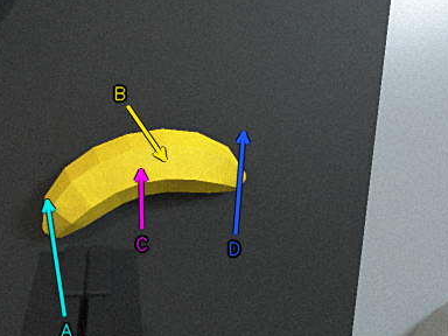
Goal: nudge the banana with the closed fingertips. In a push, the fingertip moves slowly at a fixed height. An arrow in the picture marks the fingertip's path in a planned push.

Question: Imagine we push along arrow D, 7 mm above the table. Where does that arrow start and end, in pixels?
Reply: From (235, 233) to (243, 132)

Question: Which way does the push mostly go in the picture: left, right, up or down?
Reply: up

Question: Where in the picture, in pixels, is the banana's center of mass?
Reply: (137, 174)

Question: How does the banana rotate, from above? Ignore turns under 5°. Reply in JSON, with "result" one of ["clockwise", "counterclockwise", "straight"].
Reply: {"result": "counterclockwise"}
